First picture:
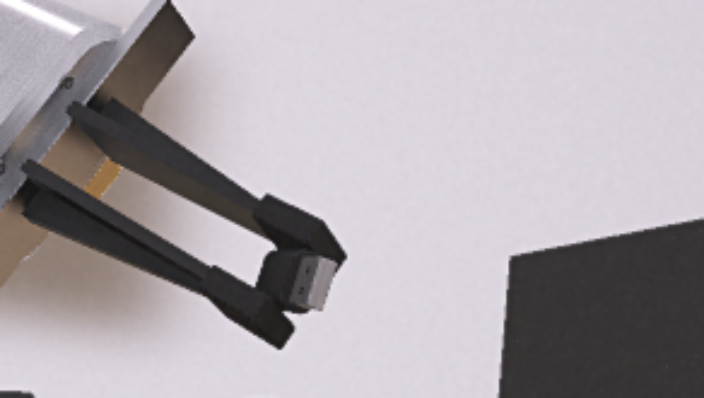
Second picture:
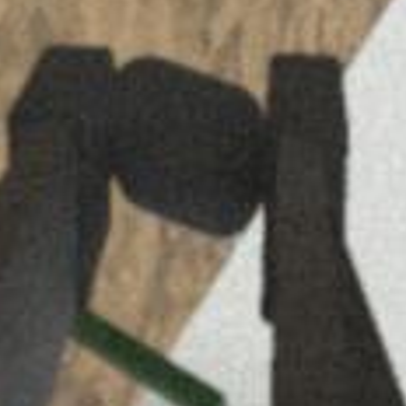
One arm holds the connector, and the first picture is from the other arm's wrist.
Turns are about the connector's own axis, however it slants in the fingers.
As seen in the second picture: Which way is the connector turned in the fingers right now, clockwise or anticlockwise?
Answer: Clockwise
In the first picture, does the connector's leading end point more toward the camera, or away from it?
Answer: Toward
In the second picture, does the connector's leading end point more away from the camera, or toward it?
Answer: Away
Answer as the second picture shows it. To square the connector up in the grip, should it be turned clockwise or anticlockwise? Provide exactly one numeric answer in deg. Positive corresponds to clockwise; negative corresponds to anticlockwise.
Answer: -18.8
